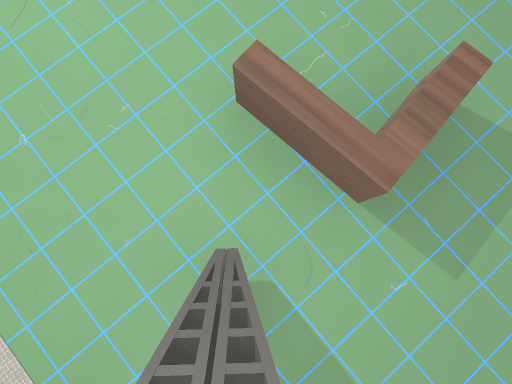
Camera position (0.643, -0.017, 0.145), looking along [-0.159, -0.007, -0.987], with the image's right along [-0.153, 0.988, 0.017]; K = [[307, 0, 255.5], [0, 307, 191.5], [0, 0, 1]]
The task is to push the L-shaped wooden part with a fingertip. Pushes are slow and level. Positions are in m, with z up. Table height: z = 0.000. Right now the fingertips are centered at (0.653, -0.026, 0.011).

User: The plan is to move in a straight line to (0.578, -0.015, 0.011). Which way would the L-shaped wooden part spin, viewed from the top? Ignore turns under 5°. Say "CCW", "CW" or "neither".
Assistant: CW
